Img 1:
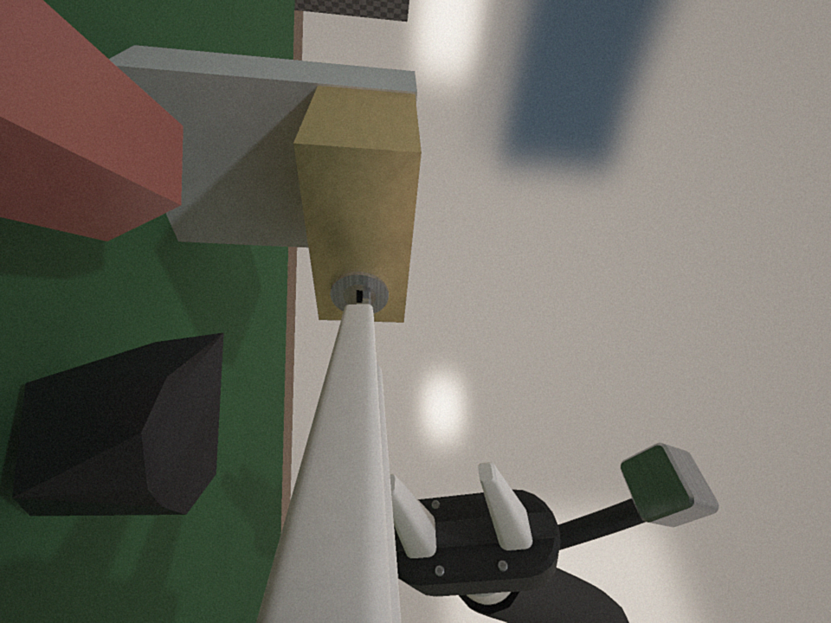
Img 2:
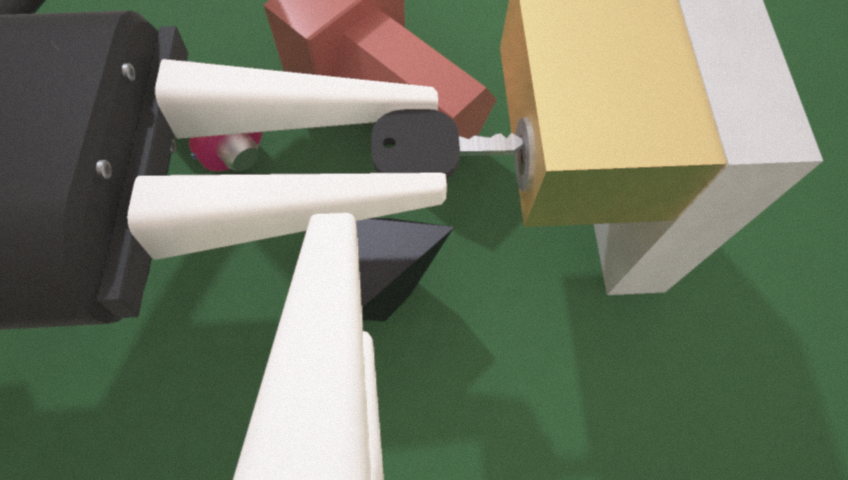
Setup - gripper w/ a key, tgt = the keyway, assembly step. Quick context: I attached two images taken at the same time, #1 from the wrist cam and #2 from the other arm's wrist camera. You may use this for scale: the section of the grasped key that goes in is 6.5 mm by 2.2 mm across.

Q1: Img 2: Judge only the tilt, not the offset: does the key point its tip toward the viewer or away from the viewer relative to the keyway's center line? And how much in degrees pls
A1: 1 degree toward
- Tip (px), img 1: [367, 293]
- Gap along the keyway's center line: 0 mm
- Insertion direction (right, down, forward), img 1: [-0.04, -0.73, 0.68]
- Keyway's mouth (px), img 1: [359, 296]
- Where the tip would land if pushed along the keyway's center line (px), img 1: [367, 292]
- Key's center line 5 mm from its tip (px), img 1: [366, 302]
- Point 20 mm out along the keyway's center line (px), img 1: [356, 336]
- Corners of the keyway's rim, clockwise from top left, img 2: [521, 142], [523, 162], [522, 166], [519, 147]

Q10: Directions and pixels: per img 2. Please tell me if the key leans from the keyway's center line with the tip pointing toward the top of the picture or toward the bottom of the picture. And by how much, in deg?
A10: 1 degree down
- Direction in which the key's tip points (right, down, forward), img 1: [-0.04, -0.72, 0.70]
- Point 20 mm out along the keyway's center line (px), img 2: [455, 157]
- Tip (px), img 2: [521, 143]
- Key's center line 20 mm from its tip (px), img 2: [455, 144]
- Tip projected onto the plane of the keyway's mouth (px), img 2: [522, 143]
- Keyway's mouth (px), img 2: [521, 154]

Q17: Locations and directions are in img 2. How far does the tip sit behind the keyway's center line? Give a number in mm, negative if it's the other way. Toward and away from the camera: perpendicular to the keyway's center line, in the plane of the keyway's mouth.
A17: -1

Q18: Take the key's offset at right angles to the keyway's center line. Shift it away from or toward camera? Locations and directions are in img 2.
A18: Away
